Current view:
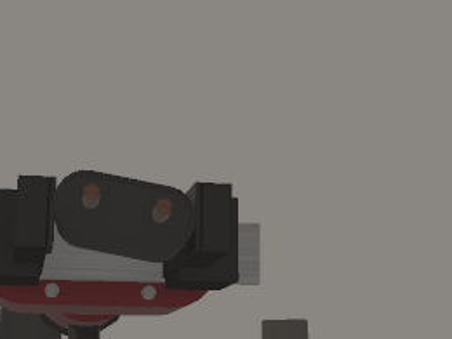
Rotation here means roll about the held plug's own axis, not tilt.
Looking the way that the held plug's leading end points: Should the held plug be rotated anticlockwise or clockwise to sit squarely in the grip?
clockwise
